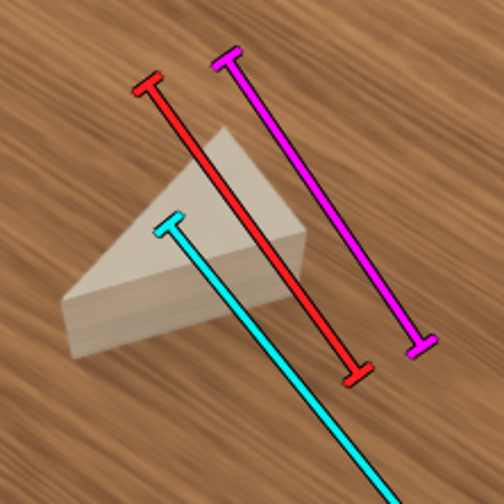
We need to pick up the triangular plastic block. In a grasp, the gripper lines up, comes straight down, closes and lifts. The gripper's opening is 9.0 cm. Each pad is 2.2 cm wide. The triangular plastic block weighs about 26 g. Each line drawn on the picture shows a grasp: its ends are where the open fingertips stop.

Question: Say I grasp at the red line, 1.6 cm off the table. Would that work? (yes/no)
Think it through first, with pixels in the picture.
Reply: Open fingertips: [147, 84] and [358, 374]
Way in: clear.
The fingers overlap it by 1.8 cm from their tips.
Width at the pads: 3.1 cm
Once gripped, the pads press on it head-on.
Weight: about 26 g
Center of mass: [198, 251], 1.3 cm horizontally from the middle of where it's gripped
The pads can hold that.
Answer: yes
